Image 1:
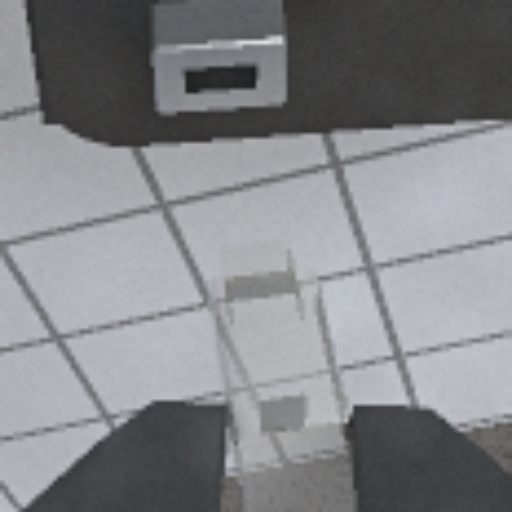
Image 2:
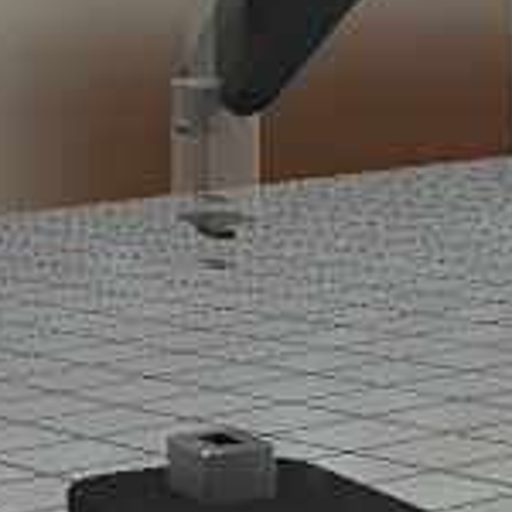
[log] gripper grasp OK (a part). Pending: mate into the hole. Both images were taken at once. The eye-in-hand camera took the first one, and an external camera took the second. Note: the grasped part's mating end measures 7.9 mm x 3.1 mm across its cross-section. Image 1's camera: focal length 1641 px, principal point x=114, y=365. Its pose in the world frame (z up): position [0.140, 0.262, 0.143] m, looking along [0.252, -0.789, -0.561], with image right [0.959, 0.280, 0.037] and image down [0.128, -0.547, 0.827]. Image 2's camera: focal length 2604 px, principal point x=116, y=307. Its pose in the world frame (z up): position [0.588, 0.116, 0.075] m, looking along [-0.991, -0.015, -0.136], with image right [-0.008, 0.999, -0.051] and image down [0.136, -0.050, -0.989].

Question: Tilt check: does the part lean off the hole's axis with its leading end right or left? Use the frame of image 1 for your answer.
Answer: Left
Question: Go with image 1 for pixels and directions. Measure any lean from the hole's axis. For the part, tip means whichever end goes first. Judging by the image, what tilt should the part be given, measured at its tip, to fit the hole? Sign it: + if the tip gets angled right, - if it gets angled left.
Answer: 4°
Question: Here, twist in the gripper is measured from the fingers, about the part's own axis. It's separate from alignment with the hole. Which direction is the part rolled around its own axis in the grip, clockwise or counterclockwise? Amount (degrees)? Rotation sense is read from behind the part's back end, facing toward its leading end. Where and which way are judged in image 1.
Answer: Clockwise, 1°
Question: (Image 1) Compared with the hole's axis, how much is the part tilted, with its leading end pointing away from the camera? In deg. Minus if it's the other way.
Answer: 1
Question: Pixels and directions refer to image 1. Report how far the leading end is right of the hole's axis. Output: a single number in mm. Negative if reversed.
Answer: 1.8
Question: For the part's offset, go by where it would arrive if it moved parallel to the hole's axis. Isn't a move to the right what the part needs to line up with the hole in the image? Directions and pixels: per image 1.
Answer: No
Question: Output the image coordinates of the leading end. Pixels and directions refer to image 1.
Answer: x=253, y=251
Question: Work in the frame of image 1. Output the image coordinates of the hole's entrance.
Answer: x=220, y=78
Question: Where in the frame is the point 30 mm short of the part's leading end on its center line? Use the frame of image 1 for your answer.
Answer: x=298, y=476
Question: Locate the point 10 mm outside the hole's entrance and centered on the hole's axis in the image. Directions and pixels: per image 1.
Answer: x=226, y=140
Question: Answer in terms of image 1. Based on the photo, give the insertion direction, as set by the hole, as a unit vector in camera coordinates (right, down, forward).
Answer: [-0.04, -0.83, 0.56]
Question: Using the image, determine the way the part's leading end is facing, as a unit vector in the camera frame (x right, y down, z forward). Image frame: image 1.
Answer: [-0.11, -0.81, 0.57]
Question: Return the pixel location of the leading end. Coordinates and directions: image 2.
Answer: x=216, y=263
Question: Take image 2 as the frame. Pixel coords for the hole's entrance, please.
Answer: x=220, y=439
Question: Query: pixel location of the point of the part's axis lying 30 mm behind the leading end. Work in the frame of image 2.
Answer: x=215, y=63
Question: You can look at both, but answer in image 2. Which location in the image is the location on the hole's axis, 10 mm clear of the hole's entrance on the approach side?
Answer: x=216, y=374
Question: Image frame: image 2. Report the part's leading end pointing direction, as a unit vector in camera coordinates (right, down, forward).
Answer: [0.01, 0.98, 0.20]
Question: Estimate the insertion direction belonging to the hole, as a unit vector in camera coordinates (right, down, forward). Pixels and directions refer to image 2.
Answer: [0.05, 0.99, 0.14]
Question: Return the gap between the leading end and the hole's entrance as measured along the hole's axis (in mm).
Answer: 27.1 mm
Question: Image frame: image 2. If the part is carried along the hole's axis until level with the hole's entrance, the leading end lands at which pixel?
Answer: x=224, y=441
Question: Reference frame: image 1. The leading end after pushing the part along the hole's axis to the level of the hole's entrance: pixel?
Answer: x=235, y=77
